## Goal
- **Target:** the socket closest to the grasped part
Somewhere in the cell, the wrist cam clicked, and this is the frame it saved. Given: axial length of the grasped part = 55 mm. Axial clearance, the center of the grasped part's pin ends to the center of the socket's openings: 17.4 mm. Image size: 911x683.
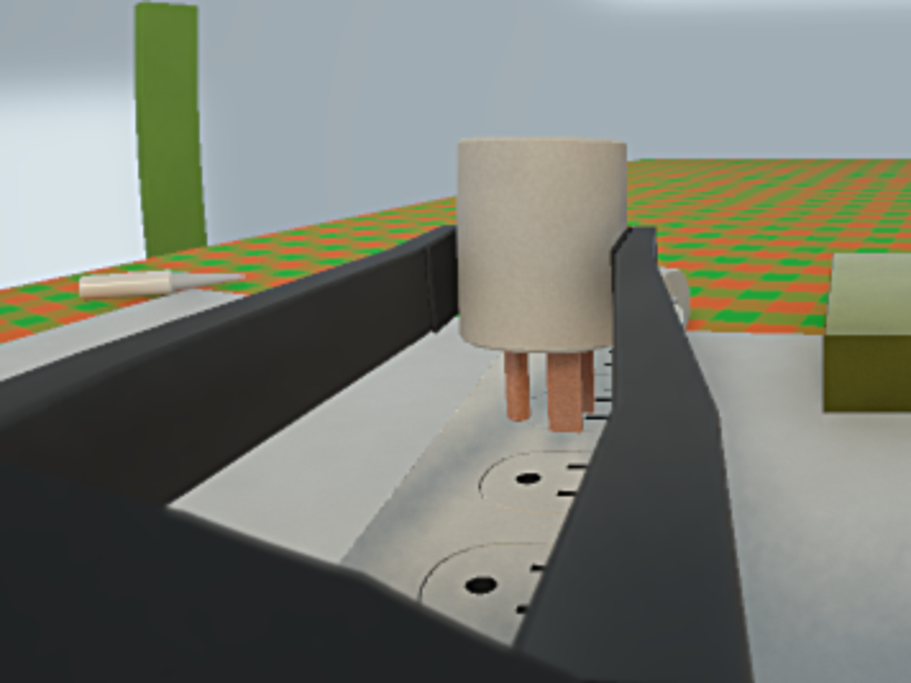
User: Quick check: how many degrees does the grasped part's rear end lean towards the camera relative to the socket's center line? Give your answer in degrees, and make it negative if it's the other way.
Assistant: -5
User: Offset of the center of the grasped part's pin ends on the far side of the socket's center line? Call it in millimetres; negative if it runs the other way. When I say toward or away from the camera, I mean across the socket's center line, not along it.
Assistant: -8.7
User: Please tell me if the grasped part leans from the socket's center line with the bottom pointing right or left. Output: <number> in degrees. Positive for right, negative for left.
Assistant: -3
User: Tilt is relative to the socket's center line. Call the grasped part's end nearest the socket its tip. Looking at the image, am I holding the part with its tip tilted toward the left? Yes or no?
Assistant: Yes
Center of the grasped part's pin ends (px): (547, 420)
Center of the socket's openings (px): (555, 479)
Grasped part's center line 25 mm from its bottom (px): (543, 295)
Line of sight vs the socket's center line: 64°
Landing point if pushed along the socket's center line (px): (555, 497)
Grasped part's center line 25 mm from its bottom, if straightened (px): (537, 297)
